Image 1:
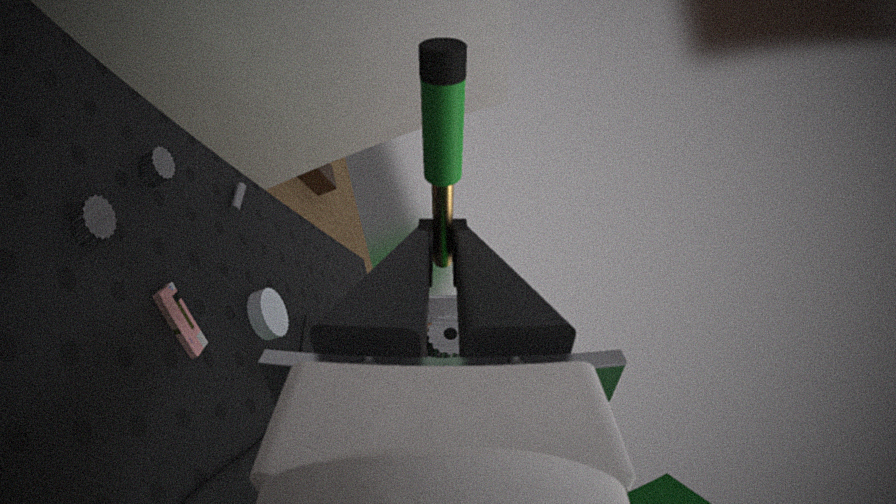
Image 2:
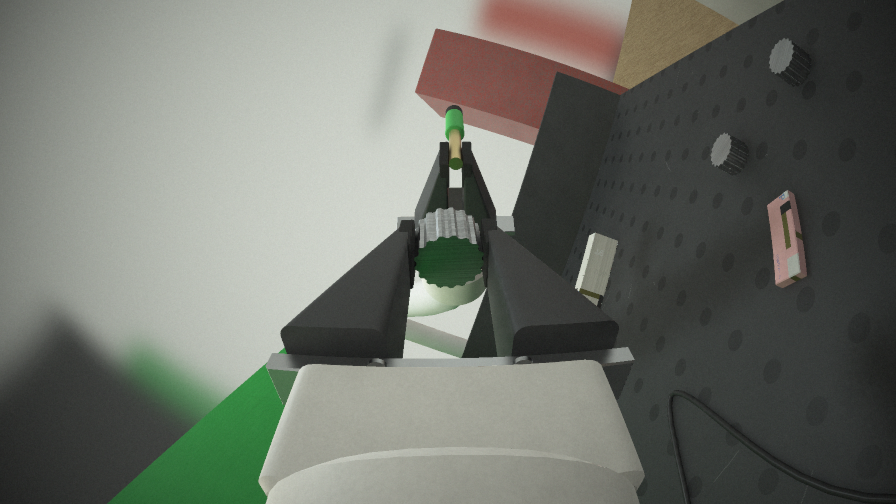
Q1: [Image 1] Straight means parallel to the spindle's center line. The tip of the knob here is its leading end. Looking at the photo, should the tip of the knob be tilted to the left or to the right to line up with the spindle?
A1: To the left.
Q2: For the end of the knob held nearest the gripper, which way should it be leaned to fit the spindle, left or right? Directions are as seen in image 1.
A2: right
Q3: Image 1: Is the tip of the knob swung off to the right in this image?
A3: Yes.
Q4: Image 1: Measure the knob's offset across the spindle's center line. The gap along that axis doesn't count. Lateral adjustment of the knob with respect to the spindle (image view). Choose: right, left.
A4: Left
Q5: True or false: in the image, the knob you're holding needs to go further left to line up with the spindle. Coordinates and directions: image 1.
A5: True
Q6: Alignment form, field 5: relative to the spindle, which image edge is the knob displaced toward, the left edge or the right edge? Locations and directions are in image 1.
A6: Right edge
